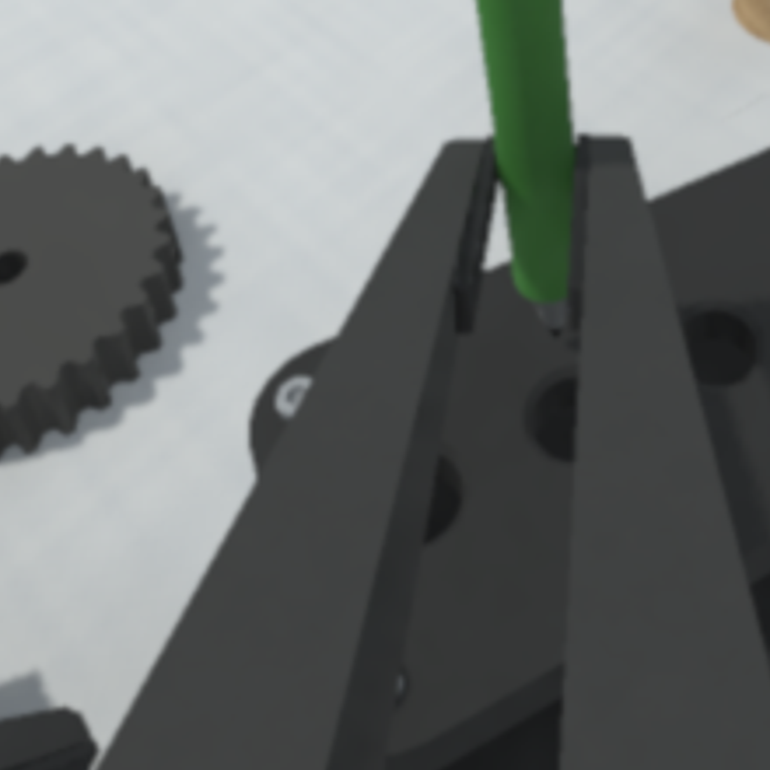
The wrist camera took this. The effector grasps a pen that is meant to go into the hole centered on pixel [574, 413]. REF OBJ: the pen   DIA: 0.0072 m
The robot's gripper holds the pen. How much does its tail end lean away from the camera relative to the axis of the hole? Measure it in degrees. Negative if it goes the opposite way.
-3
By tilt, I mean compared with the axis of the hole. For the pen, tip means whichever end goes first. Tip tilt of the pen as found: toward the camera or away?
As found, the tip is tilted 3° away from the camera.
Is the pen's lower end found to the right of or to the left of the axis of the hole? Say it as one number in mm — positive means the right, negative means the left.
-1
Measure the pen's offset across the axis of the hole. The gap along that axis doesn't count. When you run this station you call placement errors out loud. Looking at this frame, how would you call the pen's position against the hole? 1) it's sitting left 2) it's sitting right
1
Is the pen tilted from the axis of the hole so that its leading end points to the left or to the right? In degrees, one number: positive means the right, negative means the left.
1
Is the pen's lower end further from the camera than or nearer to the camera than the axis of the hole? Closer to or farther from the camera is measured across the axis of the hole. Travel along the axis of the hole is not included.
Further
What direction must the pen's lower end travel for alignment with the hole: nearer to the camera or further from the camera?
Nearer
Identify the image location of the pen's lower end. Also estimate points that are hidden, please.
(556, 334)
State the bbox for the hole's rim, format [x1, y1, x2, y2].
[531, 372, 617, 457]
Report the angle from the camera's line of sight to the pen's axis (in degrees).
30
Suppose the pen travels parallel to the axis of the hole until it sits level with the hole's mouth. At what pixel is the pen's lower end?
(557, 345)
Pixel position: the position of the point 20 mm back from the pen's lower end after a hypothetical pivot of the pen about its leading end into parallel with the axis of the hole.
(548, 210)
